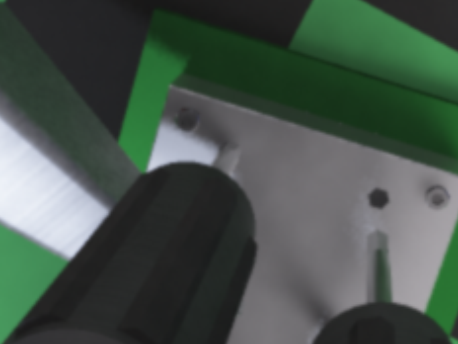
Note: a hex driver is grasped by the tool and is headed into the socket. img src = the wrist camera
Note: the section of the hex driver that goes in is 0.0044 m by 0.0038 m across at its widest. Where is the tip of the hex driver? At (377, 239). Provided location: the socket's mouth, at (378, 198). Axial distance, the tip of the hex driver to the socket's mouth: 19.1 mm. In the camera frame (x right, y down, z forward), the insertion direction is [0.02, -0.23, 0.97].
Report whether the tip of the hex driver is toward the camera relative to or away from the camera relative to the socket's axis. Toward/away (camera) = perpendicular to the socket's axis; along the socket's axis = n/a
Away
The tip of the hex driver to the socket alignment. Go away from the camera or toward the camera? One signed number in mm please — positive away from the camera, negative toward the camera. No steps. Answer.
-1.9
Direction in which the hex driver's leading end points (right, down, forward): [-0.01, -0.26, 0.96]
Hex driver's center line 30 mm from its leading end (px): (379, 309)
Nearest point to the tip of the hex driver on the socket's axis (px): (376, 229)
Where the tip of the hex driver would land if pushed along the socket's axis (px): (379, 207)
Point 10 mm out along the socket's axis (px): (377, 214)
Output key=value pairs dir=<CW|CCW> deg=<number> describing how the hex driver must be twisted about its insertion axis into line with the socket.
dir=CCW deg=11.2
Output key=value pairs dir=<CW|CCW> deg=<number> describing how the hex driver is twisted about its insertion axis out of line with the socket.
dir=CW deg=11.2
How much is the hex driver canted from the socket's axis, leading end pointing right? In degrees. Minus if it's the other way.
-1.9
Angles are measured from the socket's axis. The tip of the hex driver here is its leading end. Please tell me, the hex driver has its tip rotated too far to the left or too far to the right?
Too far to the left.
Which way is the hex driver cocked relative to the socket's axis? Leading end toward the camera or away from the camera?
Toward
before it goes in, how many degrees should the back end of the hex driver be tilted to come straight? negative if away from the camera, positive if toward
+1.9°
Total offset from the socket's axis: 1.9 mm
